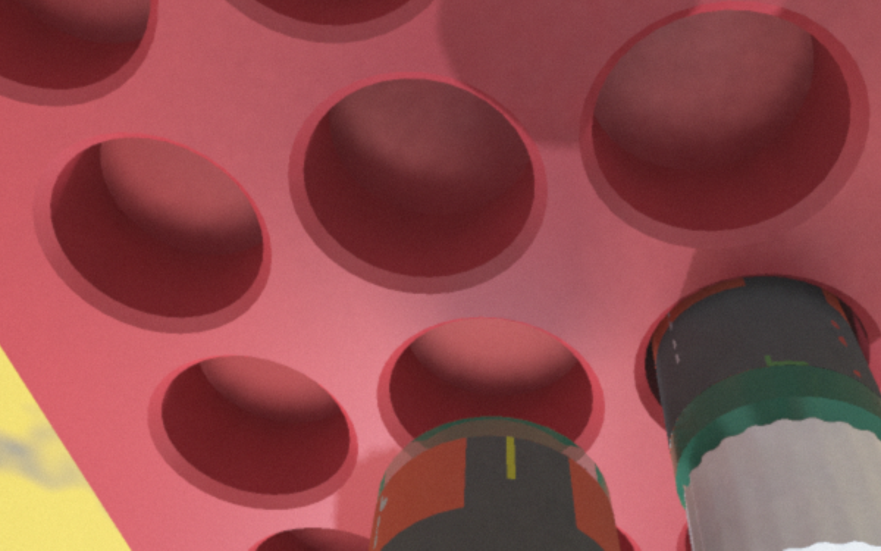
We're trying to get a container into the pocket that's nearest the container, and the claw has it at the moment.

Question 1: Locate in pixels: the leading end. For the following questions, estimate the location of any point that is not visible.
(493, 494)

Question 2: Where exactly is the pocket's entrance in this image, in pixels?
(489, 406)

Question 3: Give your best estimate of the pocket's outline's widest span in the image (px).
206

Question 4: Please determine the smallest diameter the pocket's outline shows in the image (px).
150

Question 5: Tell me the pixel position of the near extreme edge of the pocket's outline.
(494, 326)

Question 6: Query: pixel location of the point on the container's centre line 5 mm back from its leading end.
(493, 538)

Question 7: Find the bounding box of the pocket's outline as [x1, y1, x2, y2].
[387, 326, 593, 478]

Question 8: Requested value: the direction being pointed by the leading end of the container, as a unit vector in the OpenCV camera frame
[0.05, -0.35, 0.94]

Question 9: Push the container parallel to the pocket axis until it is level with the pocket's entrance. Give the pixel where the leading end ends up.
(501, 355)

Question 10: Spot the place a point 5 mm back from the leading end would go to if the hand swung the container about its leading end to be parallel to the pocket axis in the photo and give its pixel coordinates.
(490, 543)

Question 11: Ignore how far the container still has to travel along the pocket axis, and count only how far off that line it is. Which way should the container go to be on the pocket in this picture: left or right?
left

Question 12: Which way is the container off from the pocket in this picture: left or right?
right

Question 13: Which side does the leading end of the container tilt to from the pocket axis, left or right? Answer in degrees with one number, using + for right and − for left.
-2.7

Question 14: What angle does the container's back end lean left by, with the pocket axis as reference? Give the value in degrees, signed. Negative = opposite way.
-2.7

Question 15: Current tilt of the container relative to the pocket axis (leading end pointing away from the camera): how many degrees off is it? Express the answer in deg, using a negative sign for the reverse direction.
6.9

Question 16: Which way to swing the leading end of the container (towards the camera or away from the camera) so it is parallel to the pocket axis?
towards

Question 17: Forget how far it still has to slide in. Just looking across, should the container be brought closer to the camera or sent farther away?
farther away

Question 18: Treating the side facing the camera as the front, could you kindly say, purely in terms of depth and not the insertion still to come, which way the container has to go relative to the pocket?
Toward the back
